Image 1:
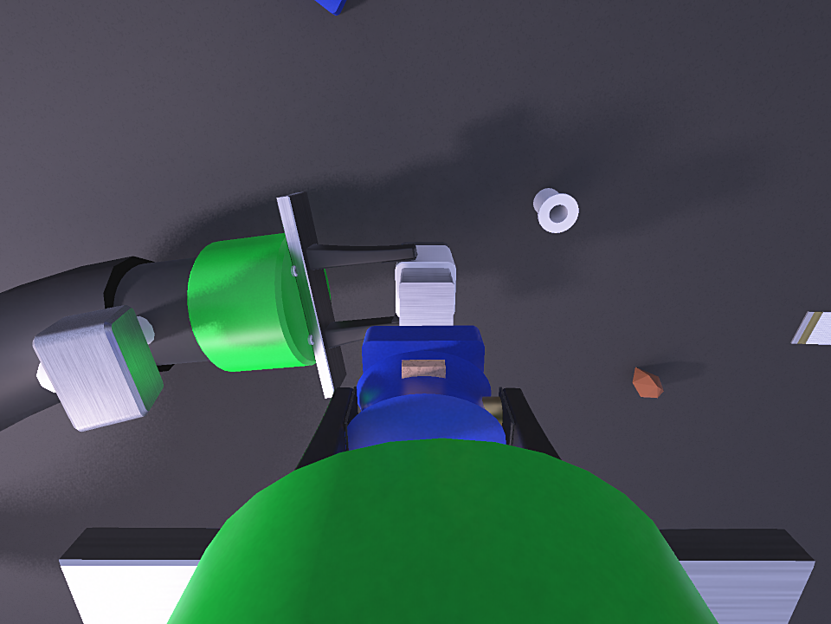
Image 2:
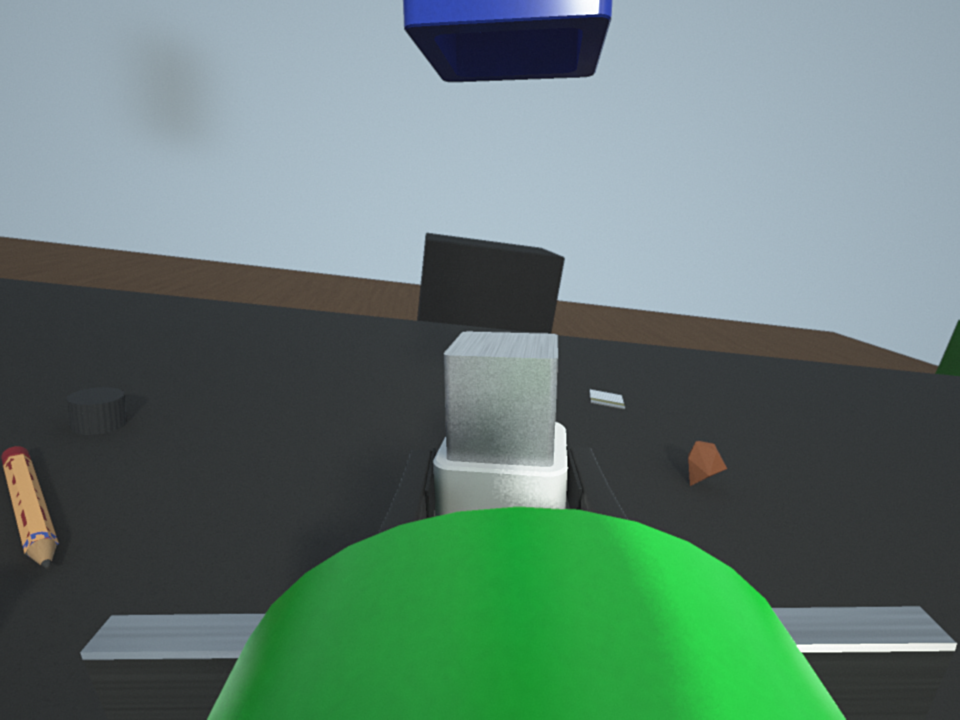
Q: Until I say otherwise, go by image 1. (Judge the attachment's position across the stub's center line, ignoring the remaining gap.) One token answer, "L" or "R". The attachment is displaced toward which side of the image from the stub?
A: L
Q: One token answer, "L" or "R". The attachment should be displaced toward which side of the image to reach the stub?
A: R
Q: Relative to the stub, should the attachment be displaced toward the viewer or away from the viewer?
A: Toward the viewer
